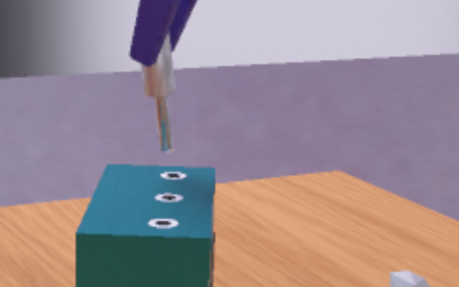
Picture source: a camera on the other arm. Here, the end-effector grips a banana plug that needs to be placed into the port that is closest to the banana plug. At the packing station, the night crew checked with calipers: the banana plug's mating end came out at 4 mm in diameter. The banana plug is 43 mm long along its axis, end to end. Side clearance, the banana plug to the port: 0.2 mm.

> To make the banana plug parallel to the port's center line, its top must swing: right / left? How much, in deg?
right, 8°

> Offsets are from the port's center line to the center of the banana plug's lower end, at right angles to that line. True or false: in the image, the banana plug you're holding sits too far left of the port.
True

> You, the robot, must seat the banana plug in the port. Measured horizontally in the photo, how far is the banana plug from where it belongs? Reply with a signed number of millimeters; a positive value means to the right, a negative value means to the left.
-2.1 mm

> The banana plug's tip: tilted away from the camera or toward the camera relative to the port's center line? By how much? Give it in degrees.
away, 4°

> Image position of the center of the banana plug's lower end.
(167, 150)

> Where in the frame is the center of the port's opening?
(173, 175)

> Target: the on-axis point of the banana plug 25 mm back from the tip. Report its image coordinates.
(157, 69)

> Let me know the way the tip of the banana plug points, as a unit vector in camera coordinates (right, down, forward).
[0.10, 0.93, 0.35]

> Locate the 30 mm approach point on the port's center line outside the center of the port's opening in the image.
(175, 77)

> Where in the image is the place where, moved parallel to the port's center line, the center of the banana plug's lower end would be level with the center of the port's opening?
(166, 174)

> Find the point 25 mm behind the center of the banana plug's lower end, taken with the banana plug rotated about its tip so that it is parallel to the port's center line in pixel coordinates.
(168, 67)

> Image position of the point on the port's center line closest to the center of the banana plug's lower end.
(174, 151)
